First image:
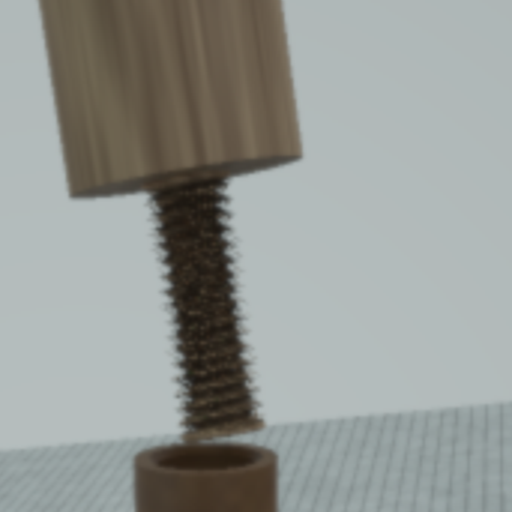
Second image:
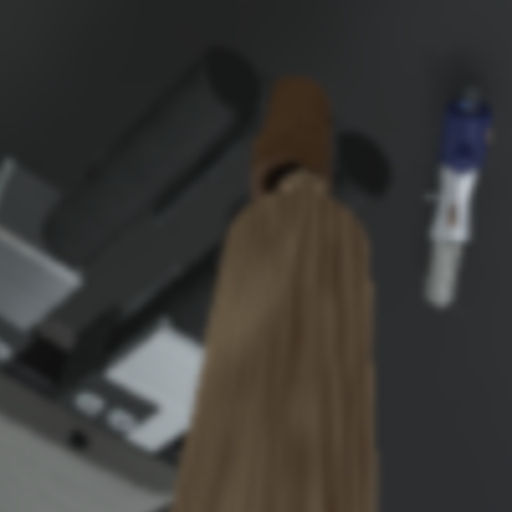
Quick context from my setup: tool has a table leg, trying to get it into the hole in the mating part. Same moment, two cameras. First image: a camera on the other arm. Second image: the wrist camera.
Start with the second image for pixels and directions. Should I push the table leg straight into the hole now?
Not yet. Tilt the table leg's rear end 11.1° farther from the camera, pivoting on its leading end. Shift the table leg 2.1 mm left. Then push it straight in.

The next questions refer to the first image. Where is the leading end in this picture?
(223, 434)

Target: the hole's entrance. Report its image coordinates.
(205, 457)

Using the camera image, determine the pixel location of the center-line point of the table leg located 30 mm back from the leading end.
(172, 87)

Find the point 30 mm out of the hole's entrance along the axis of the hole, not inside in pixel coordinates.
(200, 102)

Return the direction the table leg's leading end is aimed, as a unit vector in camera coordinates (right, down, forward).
[0.16, 0.97, 0.16]

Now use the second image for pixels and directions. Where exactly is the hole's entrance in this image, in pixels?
(289, 186)

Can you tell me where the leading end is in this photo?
(302, 193)

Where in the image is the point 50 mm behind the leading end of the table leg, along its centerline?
(288, 349)

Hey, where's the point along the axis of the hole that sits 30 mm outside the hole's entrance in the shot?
(281, 303)

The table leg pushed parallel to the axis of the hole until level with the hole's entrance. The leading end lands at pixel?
(302, 187)

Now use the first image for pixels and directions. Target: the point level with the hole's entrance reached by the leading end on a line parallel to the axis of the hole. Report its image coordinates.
(223, 453)
